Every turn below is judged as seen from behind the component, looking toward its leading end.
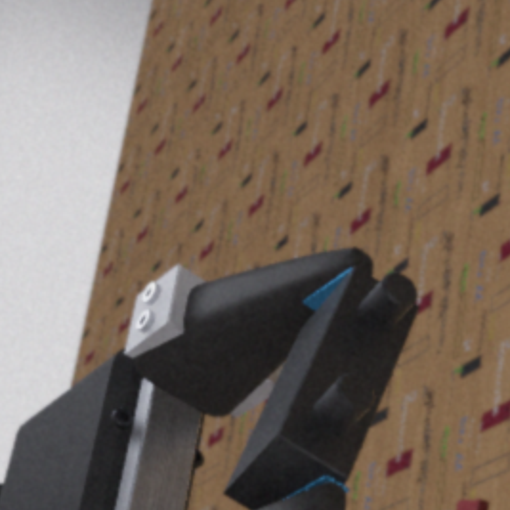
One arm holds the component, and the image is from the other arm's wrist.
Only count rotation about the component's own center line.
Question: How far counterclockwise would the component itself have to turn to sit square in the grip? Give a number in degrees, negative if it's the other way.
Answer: -14

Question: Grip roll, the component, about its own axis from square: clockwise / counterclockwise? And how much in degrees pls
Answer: 14° counterclockwise

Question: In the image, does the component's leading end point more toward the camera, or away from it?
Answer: toward
